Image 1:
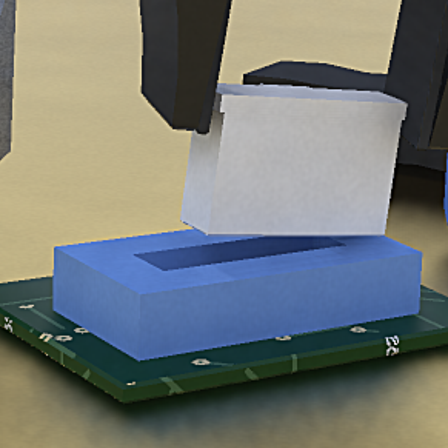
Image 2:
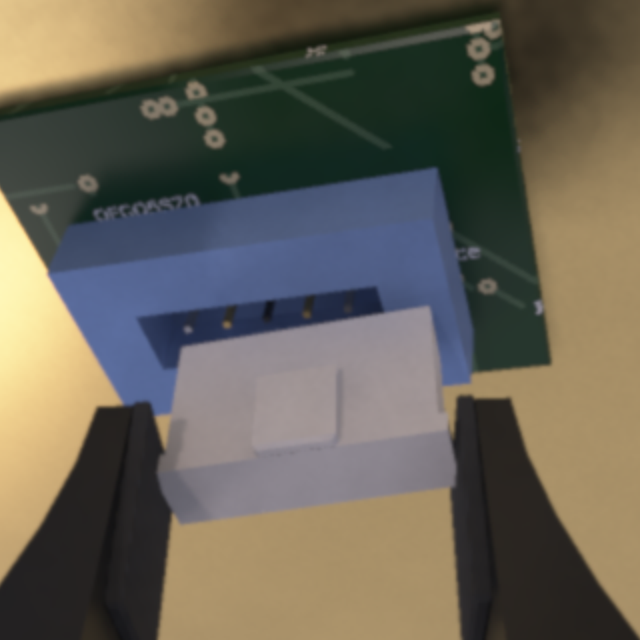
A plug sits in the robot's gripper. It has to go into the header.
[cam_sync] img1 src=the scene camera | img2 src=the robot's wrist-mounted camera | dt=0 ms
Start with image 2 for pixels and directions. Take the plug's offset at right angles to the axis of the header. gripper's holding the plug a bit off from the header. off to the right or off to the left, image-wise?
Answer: to the right
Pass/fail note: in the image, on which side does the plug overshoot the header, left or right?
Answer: Right
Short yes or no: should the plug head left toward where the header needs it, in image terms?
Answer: Yes
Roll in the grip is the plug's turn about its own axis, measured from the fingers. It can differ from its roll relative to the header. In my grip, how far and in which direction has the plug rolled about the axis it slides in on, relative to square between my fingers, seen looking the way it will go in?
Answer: 10.6° counterclockwise
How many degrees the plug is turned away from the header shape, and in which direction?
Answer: 2.2° clockwise
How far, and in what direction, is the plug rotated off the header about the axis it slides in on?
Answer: 2.2 degrees clockwise
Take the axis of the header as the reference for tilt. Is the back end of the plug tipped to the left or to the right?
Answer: right
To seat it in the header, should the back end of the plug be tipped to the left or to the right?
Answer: left
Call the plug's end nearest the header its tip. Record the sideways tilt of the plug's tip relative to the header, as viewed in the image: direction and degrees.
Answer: Left, 5.9°
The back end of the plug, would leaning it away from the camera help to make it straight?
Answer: Yes
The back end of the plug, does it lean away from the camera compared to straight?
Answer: No
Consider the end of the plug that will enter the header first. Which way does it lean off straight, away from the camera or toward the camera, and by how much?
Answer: Away from the camera, 2.8°
